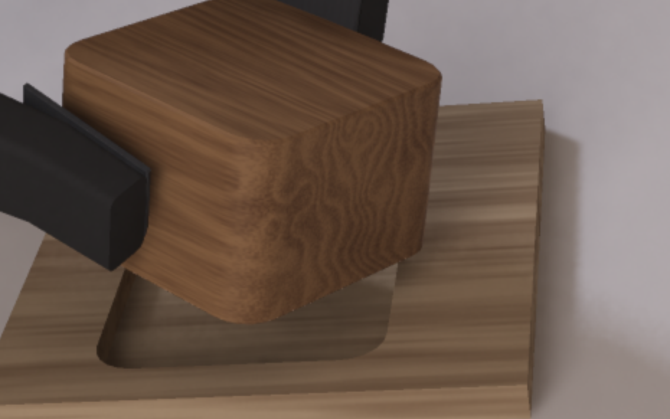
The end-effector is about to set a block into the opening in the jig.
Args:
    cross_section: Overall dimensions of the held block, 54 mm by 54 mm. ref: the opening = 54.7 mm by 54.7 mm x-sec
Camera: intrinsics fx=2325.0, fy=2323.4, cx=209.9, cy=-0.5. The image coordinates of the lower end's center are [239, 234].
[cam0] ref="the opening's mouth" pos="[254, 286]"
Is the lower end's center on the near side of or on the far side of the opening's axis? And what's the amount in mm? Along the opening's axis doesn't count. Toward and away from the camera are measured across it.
2 mm to the near side
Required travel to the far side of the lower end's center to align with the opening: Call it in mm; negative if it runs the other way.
2
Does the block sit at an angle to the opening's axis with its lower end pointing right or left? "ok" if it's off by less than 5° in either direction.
left
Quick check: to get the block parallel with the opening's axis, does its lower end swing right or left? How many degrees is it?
12° right
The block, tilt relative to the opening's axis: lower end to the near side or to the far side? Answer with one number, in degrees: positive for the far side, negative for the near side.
-1
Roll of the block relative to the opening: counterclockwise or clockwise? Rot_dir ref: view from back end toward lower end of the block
clockwise
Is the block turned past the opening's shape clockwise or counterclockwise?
clockwise
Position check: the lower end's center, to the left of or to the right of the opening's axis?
left
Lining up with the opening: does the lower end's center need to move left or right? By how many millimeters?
1 mm right
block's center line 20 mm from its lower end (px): [247, 138]
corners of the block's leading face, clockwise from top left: [42, 223], [235, 150], [435, 245], [244, 333]
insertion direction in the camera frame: [0.14, 0.91, 0.39]
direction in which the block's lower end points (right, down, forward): [-0.07, 0.93, 0.37]
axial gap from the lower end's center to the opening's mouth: 13 mm
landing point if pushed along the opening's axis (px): [248, 291]
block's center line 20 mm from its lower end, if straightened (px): [224, 140]
